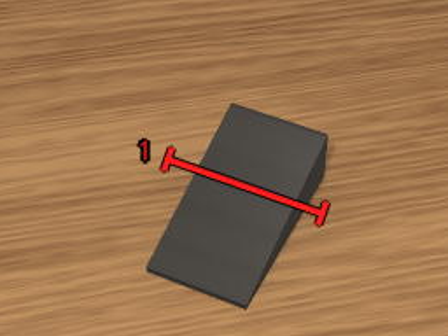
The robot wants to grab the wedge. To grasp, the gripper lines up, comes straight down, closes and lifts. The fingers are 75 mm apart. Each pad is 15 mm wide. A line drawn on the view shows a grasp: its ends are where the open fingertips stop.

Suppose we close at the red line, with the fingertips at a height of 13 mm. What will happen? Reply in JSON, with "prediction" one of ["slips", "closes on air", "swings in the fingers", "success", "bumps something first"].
{"prediction": "success"}
